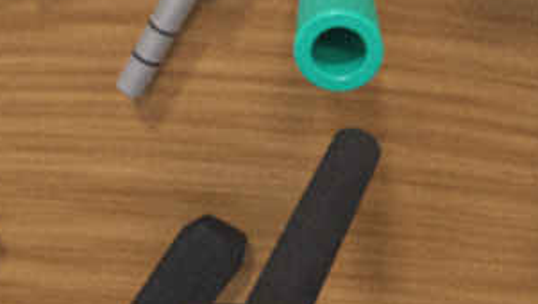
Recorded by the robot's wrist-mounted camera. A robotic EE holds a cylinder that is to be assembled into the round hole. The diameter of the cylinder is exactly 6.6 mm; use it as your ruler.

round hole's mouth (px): (339, 53)
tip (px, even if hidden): (357, 146)
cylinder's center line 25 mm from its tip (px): (288, 286)
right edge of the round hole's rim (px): (366, 51)
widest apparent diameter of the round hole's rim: 56 px
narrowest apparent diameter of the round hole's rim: 50 px
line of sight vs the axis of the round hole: 22°
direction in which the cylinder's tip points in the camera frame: [0.35, -0.74, 0.57]
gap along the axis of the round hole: 2.2 mm
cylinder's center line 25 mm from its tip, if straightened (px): (365, 271)
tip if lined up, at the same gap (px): (339, 60)
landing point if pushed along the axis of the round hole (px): (356, 137)

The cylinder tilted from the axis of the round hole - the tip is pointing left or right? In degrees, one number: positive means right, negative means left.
19

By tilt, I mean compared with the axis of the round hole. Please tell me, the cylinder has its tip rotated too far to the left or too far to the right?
Too far to the right.

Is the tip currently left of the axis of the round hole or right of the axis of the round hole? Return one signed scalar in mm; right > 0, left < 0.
1.6

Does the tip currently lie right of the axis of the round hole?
yes

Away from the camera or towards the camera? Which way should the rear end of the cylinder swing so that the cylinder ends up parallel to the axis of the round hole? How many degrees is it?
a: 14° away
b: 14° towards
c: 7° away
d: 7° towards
d

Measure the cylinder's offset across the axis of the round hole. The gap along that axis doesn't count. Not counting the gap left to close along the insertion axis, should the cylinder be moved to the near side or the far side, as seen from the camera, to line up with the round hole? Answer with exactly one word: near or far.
near

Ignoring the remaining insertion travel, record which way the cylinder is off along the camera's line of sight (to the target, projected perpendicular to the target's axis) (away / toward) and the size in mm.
Away, 12.1 mm
